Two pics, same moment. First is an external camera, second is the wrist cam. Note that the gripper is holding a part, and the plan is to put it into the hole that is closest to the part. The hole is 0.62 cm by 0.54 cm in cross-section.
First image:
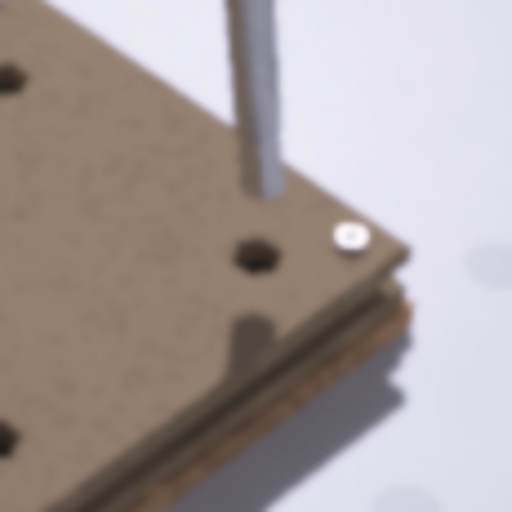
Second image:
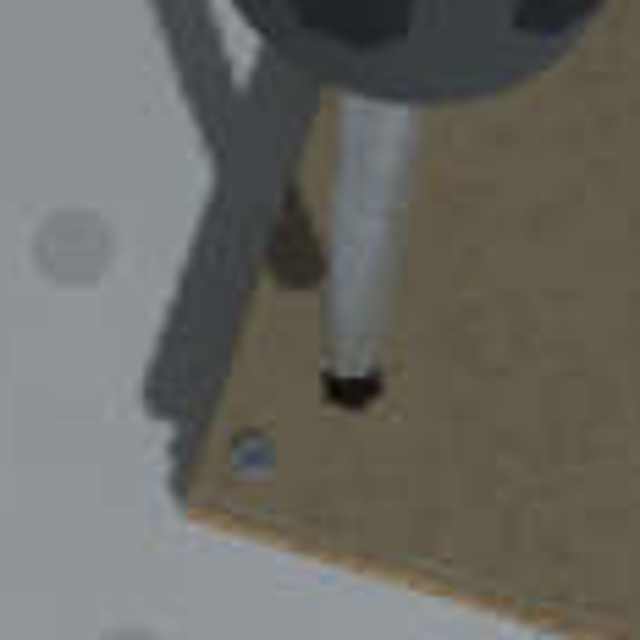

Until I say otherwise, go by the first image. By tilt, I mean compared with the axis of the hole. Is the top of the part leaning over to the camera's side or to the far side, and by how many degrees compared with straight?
To the camera's side, 6 degrees.
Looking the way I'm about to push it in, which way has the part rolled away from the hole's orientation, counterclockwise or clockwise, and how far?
Counterclockwise, 18°.
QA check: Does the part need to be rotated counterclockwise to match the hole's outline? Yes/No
No
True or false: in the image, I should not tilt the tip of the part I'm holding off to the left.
False
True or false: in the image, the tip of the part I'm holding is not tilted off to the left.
True
